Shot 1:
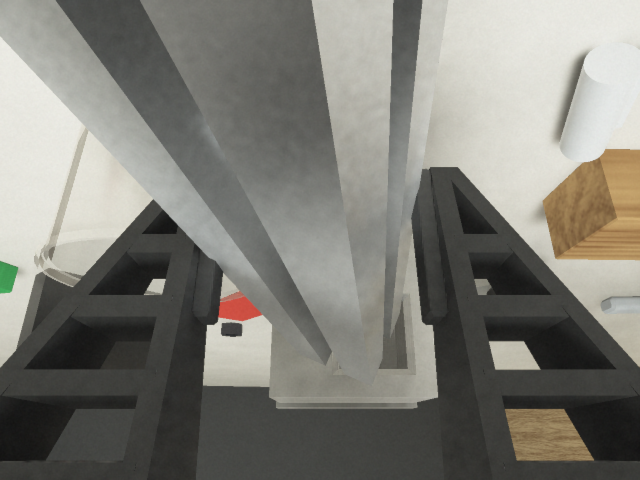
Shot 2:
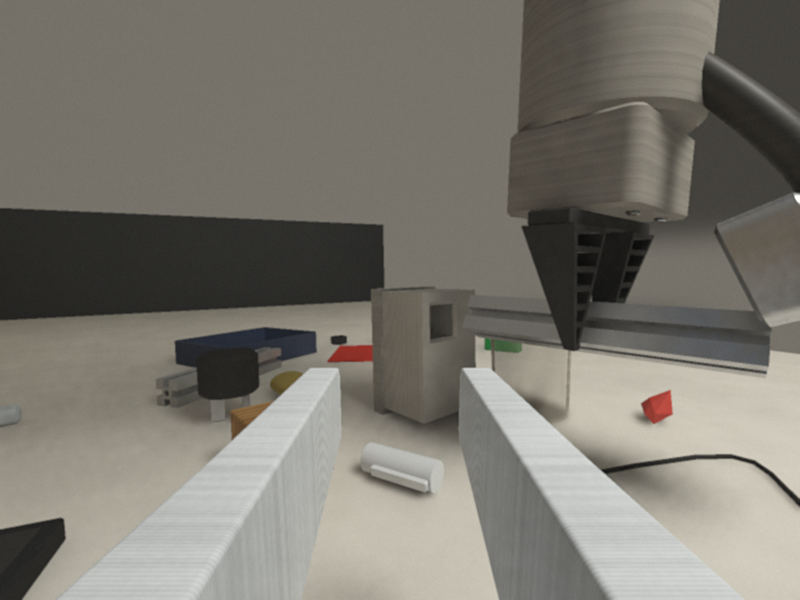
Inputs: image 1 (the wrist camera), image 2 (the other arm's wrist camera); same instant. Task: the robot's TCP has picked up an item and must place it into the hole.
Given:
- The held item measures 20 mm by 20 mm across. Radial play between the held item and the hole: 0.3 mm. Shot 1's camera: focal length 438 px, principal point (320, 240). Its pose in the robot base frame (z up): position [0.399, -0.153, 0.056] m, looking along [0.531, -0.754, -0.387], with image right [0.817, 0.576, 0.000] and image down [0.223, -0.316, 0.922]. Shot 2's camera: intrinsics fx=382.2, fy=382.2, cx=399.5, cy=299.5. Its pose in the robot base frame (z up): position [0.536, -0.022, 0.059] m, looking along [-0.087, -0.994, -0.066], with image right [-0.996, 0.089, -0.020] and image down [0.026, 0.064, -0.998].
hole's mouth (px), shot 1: (372, 332)
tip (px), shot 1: (350, 333)
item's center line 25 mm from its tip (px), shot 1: (342, 307)
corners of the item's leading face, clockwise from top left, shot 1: (330, 286), (399, 313), (371, 386), (299, 354)
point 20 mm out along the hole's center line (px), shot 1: (380, 318)
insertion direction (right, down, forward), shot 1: [0.00, 0.39, 0.92]
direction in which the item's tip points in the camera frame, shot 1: [0.12, 0.41, 0.90]
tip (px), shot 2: (474, 316)
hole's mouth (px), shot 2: (443, 321)
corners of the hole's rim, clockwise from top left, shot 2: (431, 305), (454, 303), (455, 335), (432, 340)
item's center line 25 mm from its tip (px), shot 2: (514, 320)
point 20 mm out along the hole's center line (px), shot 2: (469, 324)
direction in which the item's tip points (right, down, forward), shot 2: [-0.74, -0.06, 0.67]
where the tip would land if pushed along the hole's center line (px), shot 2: (452, 314)
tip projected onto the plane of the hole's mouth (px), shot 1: (346, 344)
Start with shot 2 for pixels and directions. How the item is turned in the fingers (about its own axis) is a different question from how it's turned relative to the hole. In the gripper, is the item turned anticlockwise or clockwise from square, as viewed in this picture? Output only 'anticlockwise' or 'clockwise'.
clockwise
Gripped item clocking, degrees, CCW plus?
-24°
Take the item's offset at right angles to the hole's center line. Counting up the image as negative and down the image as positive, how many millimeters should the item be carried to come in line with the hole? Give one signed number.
+4.7 mm
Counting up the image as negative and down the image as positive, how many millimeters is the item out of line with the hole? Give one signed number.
-4.7 mm
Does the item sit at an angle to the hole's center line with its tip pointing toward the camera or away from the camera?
toward
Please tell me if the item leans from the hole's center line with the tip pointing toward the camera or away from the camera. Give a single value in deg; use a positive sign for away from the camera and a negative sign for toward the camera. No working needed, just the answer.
-7
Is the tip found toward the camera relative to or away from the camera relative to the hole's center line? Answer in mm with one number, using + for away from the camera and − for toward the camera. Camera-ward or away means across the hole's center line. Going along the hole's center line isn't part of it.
7.3
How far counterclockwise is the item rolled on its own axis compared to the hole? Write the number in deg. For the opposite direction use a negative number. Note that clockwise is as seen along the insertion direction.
-24
